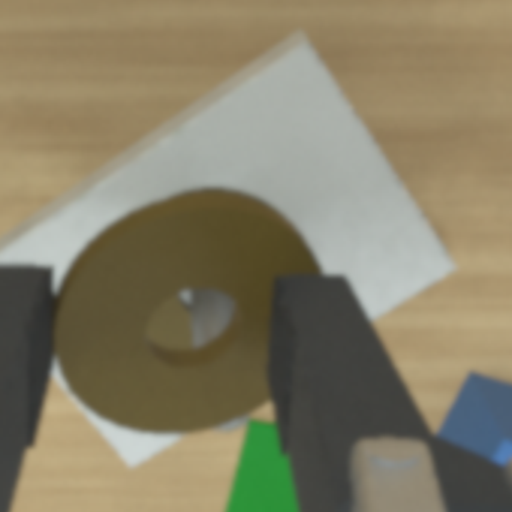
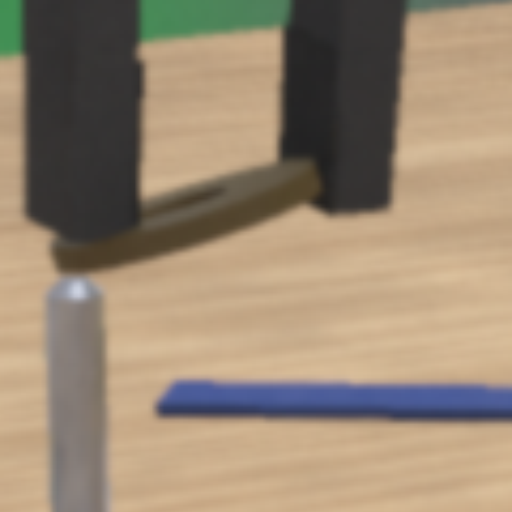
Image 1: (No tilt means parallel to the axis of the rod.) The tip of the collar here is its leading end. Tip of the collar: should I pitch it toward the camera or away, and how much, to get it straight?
Away, 12°

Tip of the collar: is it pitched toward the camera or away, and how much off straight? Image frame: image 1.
Toward, 12°

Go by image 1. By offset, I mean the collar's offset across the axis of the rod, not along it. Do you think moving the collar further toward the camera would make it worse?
Yes

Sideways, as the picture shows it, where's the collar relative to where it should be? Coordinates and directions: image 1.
Too far left

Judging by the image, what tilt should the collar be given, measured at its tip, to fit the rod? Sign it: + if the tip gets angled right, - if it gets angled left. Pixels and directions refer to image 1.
11°
